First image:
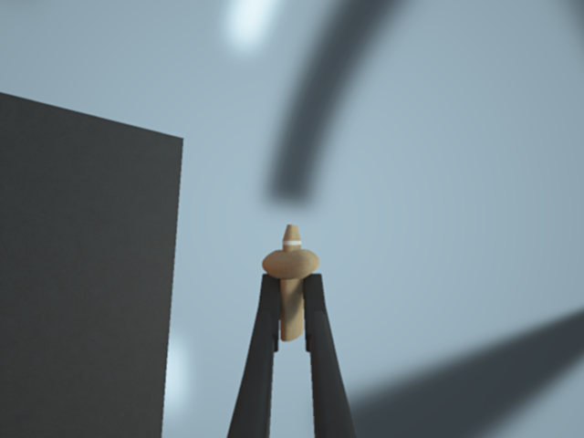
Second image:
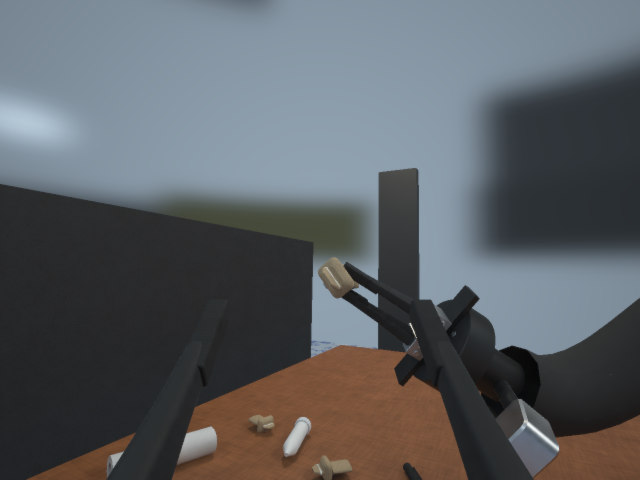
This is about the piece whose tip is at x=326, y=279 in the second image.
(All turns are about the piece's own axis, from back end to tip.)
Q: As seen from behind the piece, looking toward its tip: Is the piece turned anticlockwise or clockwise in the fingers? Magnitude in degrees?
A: anticlockwise, 14°
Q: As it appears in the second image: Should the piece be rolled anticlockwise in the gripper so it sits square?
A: yes
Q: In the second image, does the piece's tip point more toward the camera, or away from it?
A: toward
